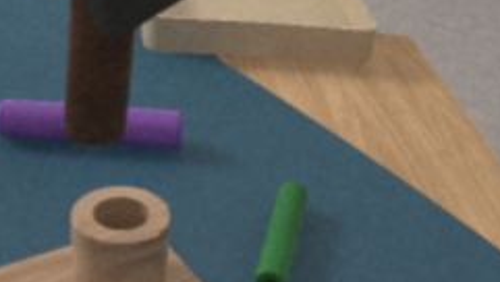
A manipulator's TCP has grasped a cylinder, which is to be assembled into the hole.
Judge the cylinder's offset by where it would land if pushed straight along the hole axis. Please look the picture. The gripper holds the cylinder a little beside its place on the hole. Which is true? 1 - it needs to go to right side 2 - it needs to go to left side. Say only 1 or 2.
1
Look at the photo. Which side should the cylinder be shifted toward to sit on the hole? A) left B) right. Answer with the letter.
B
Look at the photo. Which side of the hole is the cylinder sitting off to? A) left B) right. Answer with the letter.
A
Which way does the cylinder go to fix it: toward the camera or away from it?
Away from the camera, 6 mm.
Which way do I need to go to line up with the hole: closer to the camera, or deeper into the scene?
Deeper into the scene.
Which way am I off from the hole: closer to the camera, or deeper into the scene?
Closer to the camera.
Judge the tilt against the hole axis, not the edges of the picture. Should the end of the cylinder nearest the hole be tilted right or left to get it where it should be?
right
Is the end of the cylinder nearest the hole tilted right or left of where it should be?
left
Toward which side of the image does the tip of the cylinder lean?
Left
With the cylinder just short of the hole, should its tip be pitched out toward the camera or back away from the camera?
Out toward the camera
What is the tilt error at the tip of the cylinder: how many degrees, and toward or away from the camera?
4° away from the camera
